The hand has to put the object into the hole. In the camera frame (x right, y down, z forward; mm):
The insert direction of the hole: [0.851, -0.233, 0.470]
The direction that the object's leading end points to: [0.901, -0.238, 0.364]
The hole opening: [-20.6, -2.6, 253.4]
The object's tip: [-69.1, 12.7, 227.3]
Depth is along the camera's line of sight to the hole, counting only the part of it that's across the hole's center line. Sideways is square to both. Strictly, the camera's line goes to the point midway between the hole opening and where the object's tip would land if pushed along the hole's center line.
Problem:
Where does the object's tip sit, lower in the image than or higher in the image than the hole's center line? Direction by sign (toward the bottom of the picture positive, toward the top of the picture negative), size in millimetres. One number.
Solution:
2.0
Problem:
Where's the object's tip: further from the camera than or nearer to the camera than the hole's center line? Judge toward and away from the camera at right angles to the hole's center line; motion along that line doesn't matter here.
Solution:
further
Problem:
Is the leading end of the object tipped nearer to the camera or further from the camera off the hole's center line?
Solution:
nearer
